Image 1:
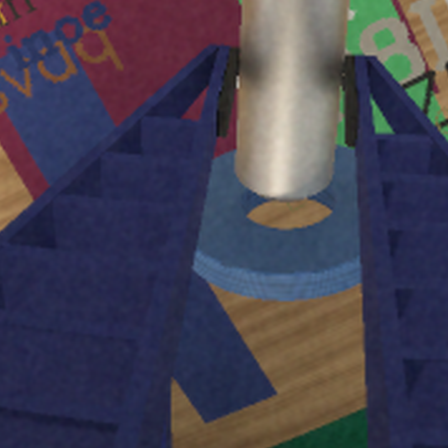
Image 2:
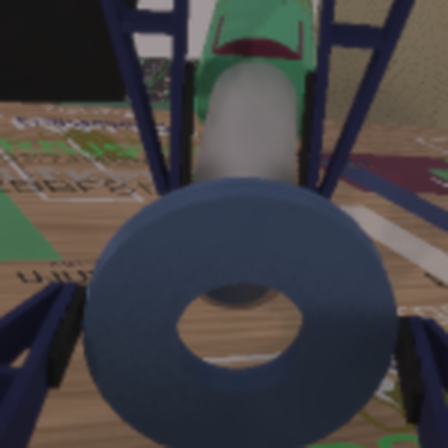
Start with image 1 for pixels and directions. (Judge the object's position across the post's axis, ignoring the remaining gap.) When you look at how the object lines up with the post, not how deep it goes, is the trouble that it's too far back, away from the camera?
Yes

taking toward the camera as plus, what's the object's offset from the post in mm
-3.3 mm

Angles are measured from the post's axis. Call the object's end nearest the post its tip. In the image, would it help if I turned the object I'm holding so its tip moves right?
Yes

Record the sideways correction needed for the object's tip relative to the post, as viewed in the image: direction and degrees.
Right, 6°

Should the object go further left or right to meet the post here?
left

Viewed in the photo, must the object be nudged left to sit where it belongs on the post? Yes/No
Yes
